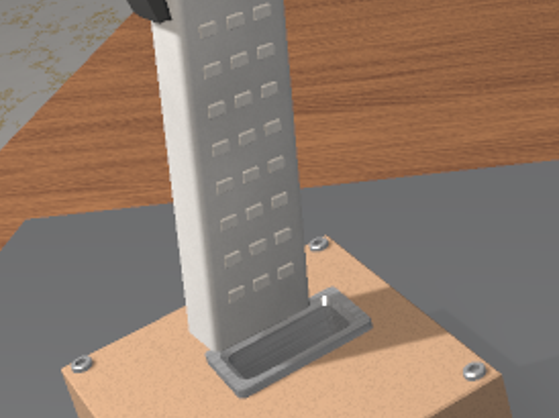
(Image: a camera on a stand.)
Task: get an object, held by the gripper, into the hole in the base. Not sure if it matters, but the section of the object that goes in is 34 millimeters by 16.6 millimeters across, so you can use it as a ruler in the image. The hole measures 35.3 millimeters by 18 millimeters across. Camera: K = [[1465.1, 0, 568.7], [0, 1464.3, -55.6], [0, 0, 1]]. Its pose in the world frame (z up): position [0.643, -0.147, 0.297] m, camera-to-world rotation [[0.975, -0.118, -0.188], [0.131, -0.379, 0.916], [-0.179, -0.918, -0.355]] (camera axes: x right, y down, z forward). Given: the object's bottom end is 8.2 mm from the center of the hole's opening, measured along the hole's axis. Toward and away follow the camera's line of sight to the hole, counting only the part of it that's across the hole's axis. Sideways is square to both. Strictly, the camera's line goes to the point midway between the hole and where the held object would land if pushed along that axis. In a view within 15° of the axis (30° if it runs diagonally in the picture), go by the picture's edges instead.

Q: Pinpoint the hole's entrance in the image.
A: (288, 336)

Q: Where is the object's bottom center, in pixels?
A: (250, 318)

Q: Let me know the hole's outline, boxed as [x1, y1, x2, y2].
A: [223, 297, 352, 377]

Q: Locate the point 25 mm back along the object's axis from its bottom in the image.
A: (243, 247)

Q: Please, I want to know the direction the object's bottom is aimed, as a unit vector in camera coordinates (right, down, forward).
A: [0.01, 0.93, 0.36]

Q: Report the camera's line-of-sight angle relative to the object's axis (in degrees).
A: 55°

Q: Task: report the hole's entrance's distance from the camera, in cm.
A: 46.7 cm

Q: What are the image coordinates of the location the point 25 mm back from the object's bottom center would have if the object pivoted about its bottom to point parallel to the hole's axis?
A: (228, 248)

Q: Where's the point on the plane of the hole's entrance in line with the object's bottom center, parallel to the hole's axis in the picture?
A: (257, 341)

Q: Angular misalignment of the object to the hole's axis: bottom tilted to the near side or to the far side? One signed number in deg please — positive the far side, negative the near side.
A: 3

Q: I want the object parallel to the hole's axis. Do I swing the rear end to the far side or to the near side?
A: far side

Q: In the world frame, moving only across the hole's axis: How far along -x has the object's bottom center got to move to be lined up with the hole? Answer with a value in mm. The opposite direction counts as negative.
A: -9.5

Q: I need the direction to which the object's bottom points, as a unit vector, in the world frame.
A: [-0.17, -0.02, -0.99]

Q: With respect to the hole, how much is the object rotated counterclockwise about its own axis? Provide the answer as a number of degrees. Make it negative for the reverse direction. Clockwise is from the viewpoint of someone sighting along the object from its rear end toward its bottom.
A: 8

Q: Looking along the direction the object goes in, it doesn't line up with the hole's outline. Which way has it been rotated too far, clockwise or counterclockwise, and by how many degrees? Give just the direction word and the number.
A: counterclockwise 8

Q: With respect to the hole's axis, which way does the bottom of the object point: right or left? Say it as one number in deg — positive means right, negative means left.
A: -9

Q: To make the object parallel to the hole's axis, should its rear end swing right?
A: no

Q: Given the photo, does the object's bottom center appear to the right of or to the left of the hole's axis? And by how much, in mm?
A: left, 9.0 mm

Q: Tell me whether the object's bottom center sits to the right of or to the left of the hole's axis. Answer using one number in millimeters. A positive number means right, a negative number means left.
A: -9.0

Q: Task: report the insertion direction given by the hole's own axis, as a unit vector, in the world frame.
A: [0.00, 0.00, -1.00]

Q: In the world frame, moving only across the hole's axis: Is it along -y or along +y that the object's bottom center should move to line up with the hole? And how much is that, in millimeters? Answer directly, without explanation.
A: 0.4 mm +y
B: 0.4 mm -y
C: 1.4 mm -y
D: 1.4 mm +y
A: D
